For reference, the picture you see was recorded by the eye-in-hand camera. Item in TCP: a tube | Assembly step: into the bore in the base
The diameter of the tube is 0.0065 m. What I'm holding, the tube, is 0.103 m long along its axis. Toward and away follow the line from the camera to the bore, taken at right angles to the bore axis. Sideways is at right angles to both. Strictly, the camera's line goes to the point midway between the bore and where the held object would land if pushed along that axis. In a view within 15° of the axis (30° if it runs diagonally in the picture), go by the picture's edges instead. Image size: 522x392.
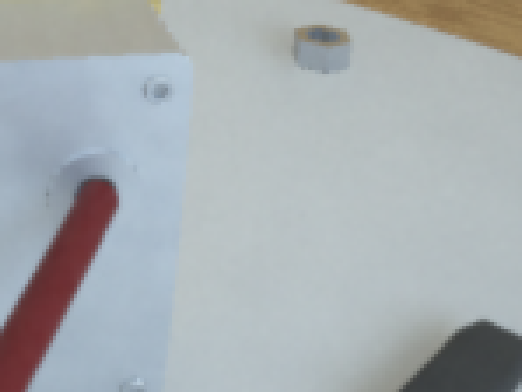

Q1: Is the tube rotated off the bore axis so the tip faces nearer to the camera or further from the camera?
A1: Further
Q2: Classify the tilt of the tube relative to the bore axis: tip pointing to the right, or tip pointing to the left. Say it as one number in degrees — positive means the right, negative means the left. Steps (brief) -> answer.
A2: Tip at (98, 199)
30 mm back along its center line: (45, 299)
If it were straight, that would be at (142, 313)
The difference has a component of 85.6 px to the left
At about 7.65 px/mm, that's 85.6 / 7.65 = 11.2 mm
Its rear end leans asin(11.2 / 30) = 22° that way, so its tip points to the right
Answer: 22
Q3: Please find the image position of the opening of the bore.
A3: (95, 195)
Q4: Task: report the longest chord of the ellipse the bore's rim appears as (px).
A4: 44 px
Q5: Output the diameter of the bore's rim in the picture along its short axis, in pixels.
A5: 38 px
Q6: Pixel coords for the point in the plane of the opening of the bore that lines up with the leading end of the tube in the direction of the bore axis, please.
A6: (95, 191)
